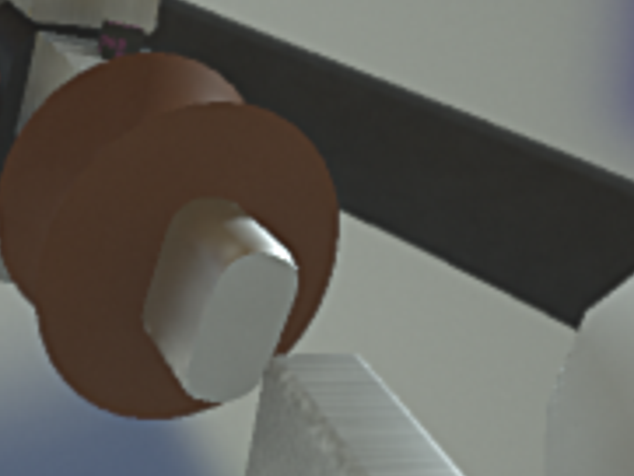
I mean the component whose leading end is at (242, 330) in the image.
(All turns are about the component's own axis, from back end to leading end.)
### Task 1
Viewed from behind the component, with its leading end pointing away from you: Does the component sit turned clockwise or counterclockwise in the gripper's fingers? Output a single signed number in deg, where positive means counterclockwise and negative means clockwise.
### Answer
4
